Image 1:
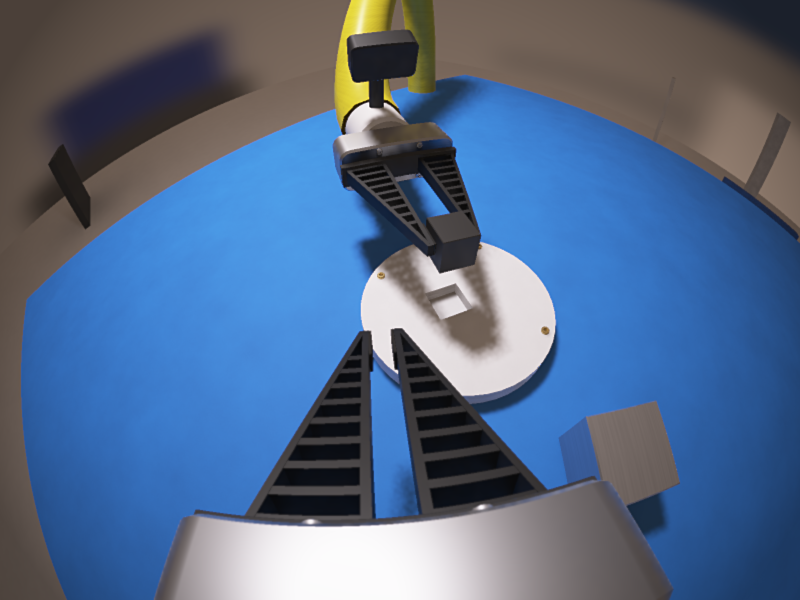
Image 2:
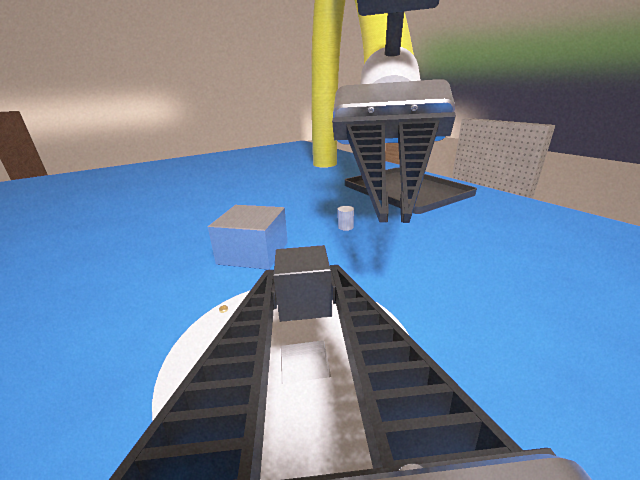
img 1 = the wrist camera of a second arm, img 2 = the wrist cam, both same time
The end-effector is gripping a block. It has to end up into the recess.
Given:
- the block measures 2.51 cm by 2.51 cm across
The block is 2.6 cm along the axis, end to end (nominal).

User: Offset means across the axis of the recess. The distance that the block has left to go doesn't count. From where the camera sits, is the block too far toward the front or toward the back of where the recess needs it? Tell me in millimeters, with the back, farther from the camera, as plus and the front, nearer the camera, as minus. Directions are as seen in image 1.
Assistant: +1.0 mm
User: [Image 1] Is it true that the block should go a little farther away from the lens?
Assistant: No
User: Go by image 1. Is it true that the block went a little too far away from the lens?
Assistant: Yes
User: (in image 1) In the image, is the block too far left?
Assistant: Yes
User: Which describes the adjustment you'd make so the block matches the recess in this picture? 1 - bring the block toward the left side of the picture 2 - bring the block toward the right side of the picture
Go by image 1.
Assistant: 2
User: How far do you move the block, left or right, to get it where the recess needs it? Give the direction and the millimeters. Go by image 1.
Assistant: 3.6 mm right
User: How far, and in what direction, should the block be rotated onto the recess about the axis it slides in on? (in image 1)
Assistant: 3 degrees counterclockwise
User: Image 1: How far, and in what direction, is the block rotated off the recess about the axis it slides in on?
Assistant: 3 degrees clockwise
